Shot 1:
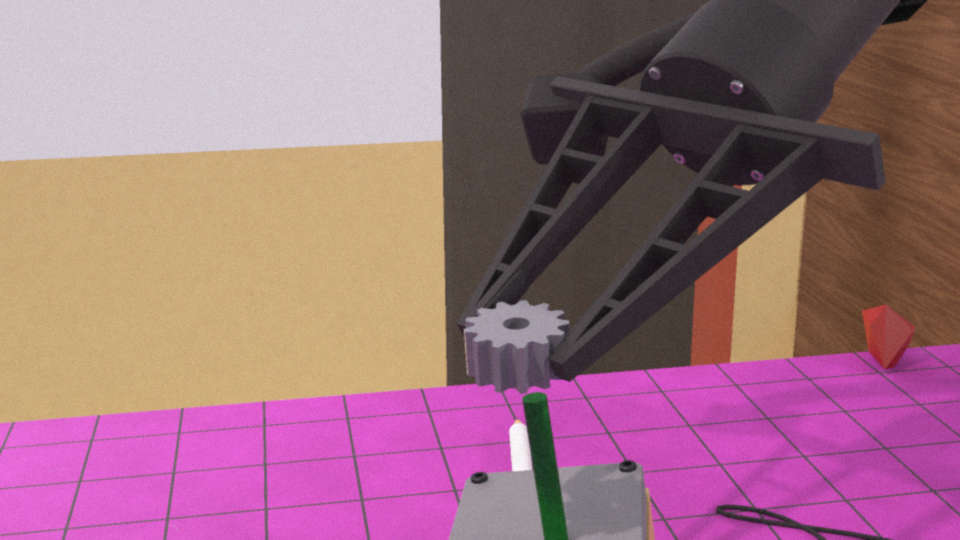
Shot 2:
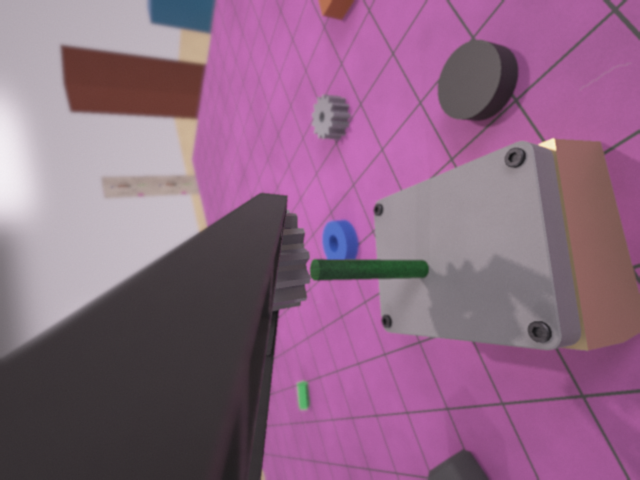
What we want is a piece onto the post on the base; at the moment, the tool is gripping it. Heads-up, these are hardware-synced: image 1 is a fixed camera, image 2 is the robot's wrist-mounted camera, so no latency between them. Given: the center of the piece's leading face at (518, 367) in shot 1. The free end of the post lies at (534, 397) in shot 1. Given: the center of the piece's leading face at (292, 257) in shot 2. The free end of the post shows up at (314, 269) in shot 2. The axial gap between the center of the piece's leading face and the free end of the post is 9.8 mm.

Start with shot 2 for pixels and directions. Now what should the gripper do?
Tilt the piece's back end 7° up in the image and 5° toward the camera, pivoting on its leading end. Shift the piece 4.3 mm down in the image and 2.2 mm away from the camera. Then push it straight on.
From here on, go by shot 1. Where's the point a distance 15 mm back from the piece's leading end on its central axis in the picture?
(516, 326)
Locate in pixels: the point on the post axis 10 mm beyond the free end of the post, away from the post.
(530, 369)
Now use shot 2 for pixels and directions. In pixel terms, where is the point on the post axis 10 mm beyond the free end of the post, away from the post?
(289, 270)
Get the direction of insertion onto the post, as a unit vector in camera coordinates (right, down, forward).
[0.88, 0.03, 0.47]
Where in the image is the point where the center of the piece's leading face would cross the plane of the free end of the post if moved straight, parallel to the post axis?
(317, 258)
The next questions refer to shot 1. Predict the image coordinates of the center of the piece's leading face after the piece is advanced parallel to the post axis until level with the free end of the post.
(522, 395)
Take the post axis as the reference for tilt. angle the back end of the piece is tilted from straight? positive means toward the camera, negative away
+7°
